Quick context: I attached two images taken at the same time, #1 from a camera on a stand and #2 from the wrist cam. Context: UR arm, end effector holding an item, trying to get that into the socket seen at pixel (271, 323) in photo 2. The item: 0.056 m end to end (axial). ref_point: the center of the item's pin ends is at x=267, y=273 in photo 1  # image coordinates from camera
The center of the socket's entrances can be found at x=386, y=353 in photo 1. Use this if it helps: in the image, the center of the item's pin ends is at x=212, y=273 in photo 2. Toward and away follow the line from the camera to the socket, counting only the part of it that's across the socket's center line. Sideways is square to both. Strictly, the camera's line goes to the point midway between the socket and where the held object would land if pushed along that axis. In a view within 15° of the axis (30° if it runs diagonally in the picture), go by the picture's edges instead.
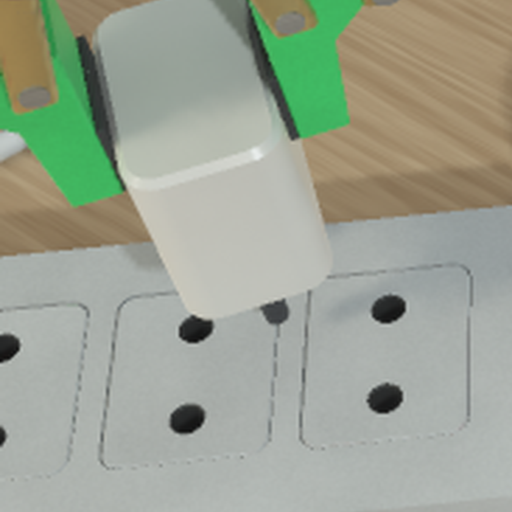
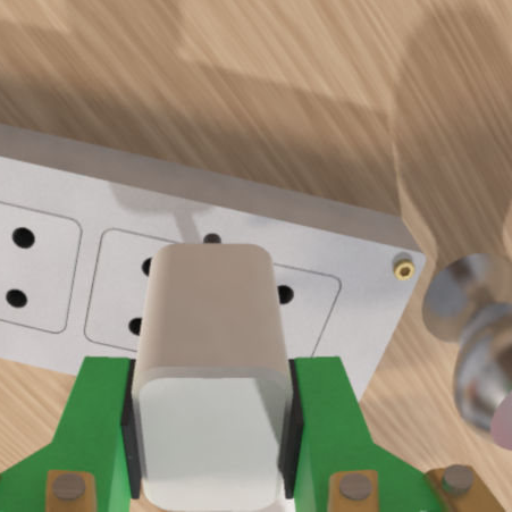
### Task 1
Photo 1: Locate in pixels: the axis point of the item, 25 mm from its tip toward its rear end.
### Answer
x=232, y=192
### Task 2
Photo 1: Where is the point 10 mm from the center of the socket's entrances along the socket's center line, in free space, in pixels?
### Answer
x=375, y=320
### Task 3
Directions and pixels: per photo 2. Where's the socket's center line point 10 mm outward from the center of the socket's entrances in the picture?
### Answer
x=275, y=346
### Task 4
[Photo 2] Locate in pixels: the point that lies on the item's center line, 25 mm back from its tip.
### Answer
x=212, y=338
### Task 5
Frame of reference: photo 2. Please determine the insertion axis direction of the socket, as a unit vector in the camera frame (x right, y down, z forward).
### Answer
[-0.01, -0.41, 0.91]
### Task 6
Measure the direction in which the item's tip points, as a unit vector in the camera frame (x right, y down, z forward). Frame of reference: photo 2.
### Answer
[0.00, -0.45, 0.89]
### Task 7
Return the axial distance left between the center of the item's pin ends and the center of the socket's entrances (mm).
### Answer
6.5
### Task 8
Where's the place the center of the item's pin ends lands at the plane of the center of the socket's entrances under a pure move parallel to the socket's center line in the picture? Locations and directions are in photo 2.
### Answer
x=212, y=260
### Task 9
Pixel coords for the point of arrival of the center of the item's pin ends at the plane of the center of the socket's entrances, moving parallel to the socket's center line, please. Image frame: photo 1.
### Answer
x=275, y=294
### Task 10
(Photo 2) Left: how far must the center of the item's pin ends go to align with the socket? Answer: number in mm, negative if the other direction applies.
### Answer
-13.8
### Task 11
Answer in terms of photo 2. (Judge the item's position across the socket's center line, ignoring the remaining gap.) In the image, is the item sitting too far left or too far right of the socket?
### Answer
Left
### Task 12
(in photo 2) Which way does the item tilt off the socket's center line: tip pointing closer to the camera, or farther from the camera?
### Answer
Closer
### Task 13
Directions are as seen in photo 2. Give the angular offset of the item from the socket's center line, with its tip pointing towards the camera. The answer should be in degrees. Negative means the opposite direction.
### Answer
3
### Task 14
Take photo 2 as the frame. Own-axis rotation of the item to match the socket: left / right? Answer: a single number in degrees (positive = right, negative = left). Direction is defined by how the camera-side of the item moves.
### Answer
14
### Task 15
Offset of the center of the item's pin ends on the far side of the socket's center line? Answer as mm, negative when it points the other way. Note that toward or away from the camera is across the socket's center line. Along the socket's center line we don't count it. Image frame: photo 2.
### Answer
-21.4
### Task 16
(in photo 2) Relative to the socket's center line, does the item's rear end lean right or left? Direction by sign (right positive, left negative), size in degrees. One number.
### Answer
-1
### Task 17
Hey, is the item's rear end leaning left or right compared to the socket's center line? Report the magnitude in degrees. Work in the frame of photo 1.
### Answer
1° left
